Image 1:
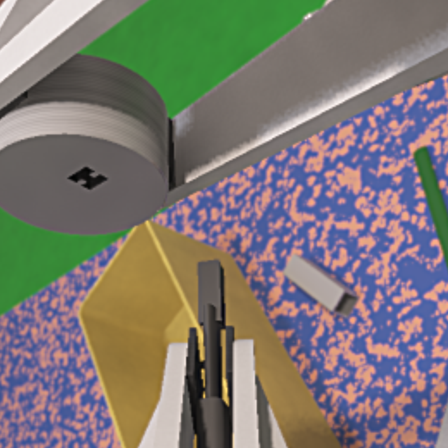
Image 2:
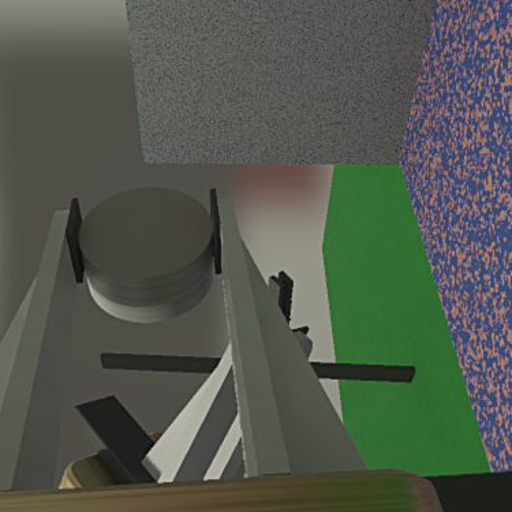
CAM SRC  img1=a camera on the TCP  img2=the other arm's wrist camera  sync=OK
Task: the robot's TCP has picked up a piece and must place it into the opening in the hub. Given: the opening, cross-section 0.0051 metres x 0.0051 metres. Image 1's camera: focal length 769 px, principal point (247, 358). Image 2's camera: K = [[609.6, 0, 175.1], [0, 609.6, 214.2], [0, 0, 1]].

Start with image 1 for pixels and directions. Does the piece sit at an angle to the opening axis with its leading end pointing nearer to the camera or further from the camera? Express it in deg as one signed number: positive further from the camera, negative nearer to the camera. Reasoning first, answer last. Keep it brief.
If it were straight, the piece would be seen about 62° from end-on
It's seen about 60° from end-on
Its rear end leans 62 - 60 = 2° nearer to the camera, so its leading end points further from the camera
Answer: +2

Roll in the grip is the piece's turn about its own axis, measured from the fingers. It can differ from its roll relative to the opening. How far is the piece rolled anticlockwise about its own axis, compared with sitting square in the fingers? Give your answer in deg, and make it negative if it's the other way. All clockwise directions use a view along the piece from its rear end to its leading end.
+9

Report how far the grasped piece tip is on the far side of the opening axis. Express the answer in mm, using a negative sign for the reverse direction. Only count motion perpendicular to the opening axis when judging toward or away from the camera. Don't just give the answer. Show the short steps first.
Image 1: leading end at (211, 265), opening at (88, 178)
Image 2: leading end at (281, 278), opening at (147, 286)
Let g be the gap along the axis, d the offset away from image 1's camera, and s the offset to the right in image 1
s ≈ 23.3 mm
In image 1 it looks 15.5 mm out along the axis: 0.83 g + 0.56 d - 0.06 s = 15.5
In image 2 it looks 2.9 mm out along the axis: 0.68 g - 0.47 d + 0.56 s = 2.9
Solving: g = 2.9 mm, d = 25.8 mm
Answer: +25.8

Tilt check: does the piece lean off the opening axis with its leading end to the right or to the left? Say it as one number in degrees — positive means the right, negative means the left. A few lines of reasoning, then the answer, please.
Leading end at (211, 265)
30 mm back along its center line: (214, 401)
If it were straight, that would be at (214, 402)
The difference has a component of 0.8 px to the left
At about 5.15 px/mm, that's 0.8 / 5.15 = 0.2 mm
Its rear end leans asin(0.2 / 30) = 0° that way
Answer: 0

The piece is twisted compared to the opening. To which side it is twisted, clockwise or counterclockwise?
Clockwise

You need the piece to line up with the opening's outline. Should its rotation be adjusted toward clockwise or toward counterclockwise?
It should be adjusted toward counterclockwise.
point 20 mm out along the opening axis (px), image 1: (83, 280)
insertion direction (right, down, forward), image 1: [-0.04, -0.93, 0.36]
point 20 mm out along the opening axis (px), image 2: (154, 335)
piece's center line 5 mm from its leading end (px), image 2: (280, 291)
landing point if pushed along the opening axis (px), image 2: (281, 270)
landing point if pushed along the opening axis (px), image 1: (210, 253)
